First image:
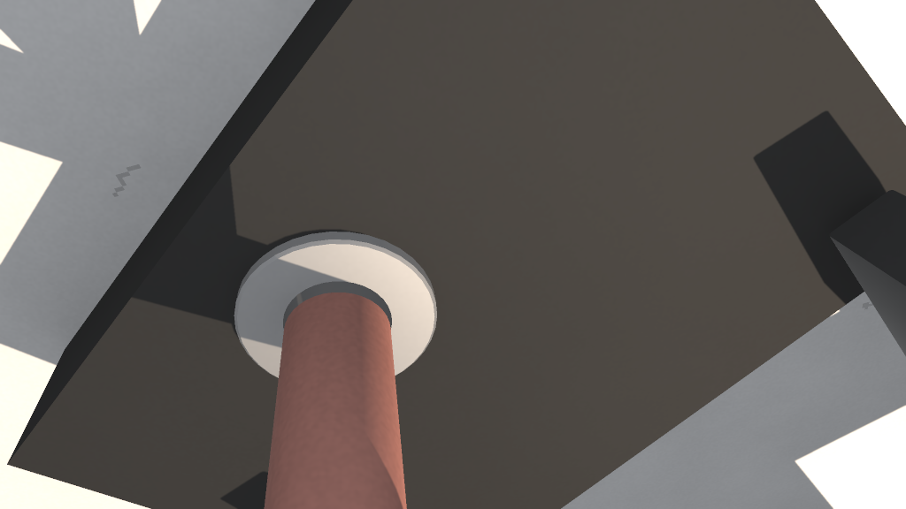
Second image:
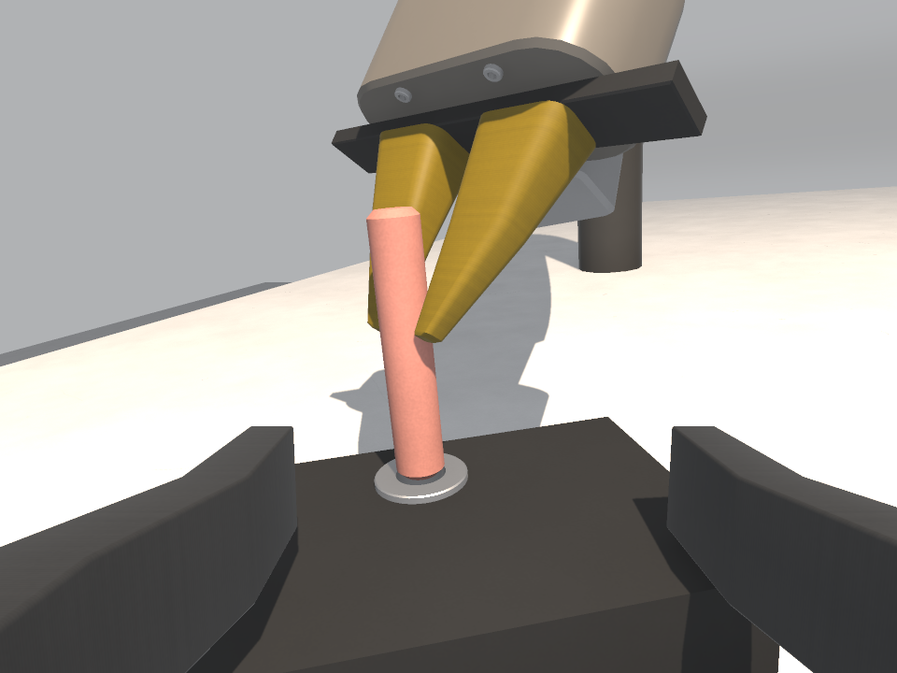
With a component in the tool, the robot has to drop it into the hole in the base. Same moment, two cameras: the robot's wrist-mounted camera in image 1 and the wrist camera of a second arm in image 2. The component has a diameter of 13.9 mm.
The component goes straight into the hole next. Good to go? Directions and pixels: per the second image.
Yes. It's lined up and straight, so push it straight in.
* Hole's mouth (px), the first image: (338, 323)
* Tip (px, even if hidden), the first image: (338, 323)
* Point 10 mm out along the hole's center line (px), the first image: (337, 378)
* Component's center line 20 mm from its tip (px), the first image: (336, 444)
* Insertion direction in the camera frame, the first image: [-0.13, -0.58, 0.80]
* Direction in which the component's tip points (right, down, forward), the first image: [-0.13, -0.58, 0.81]
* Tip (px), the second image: (421, 471)
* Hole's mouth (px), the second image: (420, 472)
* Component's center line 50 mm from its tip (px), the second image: (402, 302)
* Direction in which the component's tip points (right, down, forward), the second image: [0.09, 0.96, 0.26]
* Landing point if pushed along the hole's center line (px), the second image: (421, 472)
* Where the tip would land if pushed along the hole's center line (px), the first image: (338, 322)
